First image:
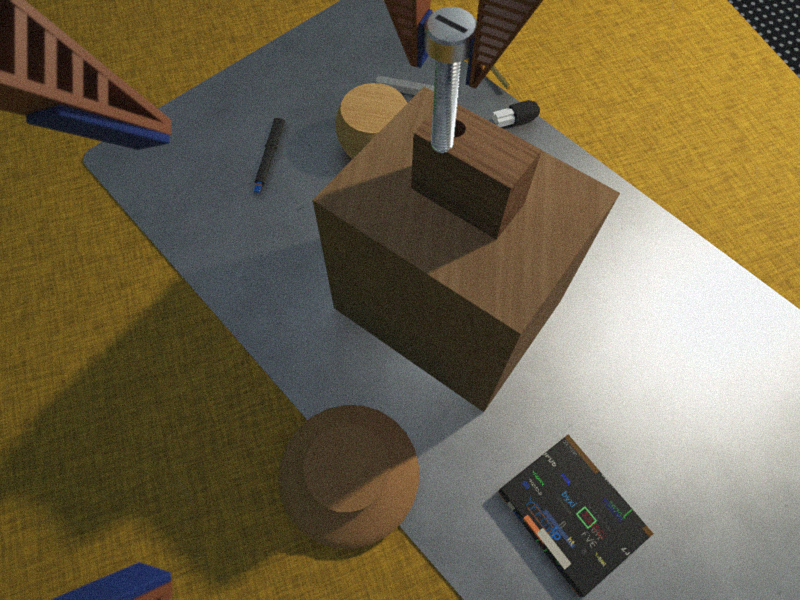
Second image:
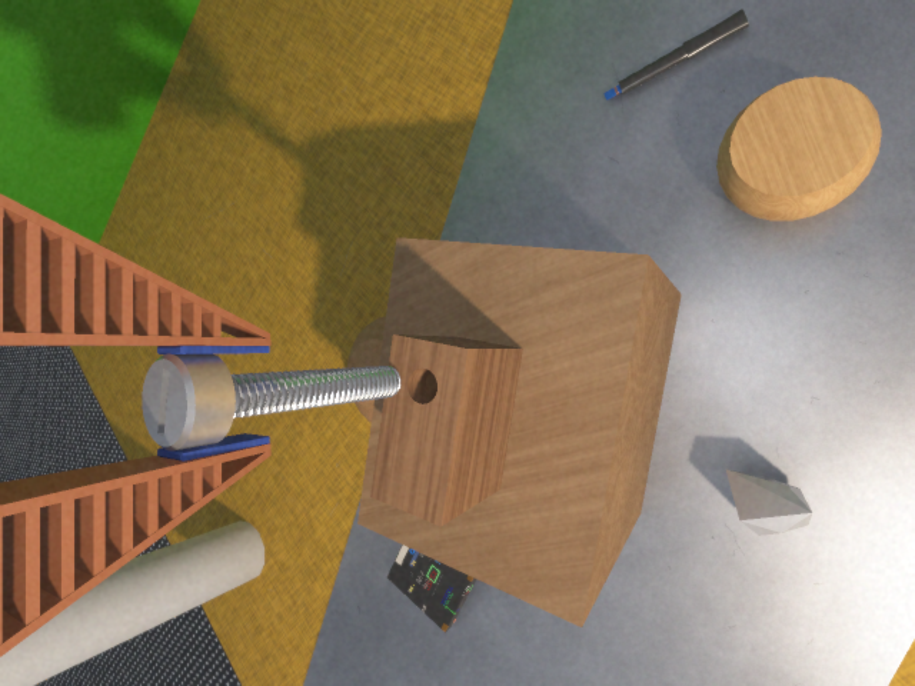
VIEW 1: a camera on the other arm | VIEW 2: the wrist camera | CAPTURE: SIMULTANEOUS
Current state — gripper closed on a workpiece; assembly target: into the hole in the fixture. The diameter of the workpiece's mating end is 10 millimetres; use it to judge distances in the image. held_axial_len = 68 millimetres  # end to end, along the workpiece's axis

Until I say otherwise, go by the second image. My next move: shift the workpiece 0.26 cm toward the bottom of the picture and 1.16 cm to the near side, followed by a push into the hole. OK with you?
No. Tilt the workpiece's tail end 3° to the near side, pivoting on its leading end. Then make that move, and push it straight in.
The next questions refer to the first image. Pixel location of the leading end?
(441, 144)
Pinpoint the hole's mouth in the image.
(454, 128)
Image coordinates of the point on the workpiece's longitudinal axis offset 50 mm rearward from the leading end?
(448, 61)
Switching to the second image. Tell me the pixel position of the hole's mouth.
(422, 386)
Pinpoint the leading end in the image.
(389, 381)
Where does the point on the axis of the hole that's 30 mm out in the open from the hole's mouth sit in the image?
(355, 394)
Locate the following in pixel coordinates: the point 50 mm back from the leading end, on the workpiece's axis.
(245, 395)
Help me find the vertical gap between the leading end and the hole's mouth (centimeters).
0.05 cm
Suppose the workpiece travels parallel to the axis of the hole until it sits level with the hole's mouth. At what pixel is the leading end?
(390, 381)
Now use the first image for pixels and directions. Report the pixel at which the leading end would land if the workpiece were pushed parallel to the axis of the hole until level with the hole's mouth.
(441, 145)
